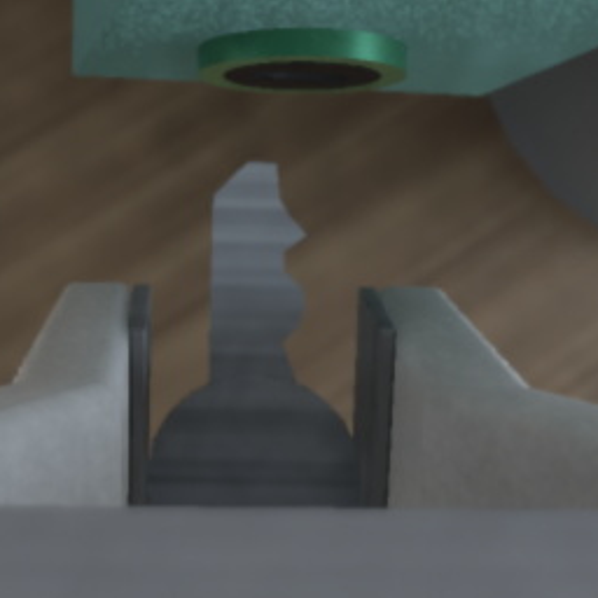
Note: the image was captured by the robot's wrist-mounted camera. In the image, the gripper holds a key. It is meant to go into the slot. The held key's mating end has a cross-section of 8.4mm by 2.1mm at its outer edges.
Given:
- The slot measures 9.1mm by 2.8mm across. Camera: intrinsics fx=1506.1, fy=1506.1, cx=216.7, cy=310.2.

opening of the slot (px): [302, 76]
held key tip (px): [261, 163]
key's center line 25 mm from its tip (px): [254, 444]
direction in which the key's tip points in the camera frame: [0.02, -1.00, -0.04]
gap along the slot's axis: 8.4 mm
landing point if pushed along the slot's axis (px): [262, 69]

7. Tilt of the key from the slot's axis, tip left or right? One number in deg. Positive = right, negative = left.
1

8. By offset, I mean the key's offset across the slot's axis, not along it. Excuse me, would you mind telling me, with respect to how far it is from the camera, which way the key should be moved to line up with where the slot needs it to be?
Farther from the camera

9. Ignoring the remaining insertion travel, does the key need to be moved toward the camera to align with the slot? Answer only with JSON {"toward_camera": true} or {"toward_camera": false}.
{"toward_camera": false}

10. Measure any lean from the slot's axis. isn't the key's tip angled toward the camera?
yes

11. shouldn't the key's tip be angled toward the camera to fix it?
no

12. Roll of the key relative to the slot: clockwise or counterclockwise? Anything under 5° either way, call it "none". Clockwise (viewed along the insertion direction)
counterclockwise

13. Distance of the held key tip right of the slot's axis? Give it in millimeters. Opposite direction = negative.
-3.6

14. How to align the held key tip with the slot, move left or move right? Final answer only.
right
